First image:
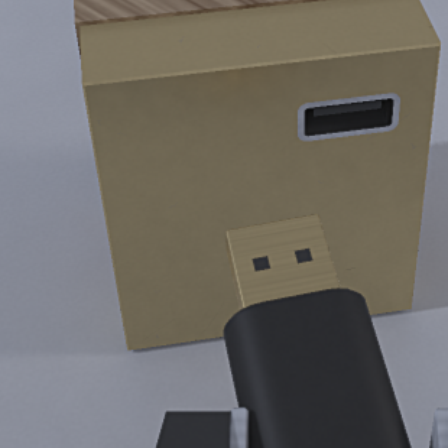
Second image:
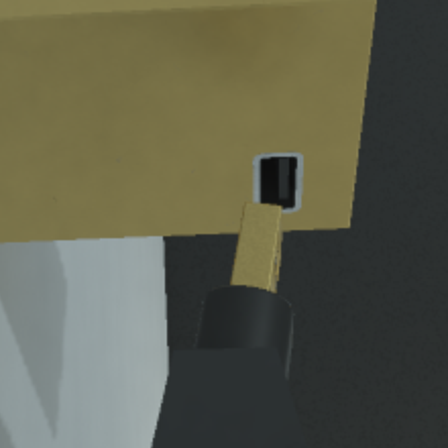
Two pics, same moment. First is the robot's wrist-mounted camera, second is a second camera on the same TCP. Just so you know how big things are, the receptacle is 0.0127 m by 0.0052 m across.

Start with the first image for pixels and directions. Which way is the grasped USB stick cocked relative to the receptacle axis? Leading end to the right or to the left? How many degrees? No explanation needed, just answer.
1° left
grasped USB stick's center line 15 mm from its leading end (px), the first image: [299, 337]
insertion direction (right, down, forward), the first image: [-0.18, -0.62, 0.76]

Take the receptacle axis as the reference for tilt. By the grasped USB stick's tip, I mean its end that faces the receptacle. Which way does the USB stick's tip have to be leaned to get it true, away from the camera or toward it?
Away

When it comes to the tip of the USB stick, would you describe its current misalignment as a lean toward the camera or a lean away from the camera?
Toward
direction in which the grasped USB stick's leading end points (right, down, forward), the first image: [-0.23, -0.76, 0.61]
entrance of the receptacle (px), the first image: [348, 117]
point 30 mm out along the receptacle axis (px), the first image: [405, 281]
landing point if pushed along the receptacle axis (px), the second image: [255, 124]
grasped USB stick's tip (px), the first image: [271, 230]

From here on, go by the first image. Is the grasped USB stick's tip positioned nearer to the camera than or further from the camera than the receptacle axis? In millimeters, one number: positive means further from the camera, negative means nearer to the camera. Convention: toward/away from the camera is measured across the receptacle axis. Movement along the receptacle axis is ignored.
0
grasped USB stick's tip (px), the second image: [263, 228]
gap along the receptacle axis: 16 mm
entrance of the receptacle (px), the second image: [277, 183]
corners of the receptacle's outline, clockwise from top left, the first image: [304, 108], [394, 97], [391, 125], [303, 136]
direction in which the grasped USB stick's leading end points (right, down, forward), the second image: [0.18, -0.79, 0.58]
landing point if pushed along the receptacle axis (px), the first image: [252, 145]

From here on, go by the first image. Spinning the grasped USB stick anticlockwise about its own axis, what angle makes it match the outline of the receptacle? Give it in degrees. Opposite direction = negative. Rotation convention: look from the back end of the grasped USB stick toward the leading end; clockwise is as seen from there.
0
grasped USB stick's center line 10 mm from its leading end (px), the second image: [251, 302]

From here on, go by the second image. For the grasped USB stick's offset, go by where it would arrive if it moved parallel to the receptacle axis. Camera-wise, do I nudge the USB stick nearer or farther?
farther

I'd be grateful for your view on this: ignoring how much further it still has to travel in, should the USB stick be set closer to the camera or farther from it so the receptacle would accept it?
farther
